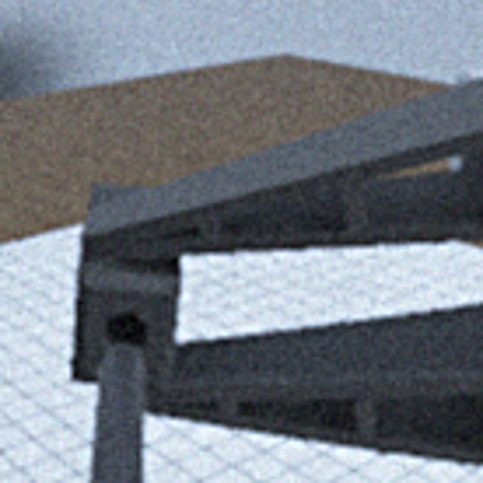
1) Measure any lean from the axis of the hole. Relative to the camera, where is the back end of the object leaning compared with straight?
Away from the camera
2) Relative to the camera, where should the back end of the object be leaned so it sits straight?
Toward the camera
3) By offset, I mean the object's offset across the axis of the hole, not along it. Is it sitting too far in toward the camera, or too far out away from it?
Too far in toward the camera
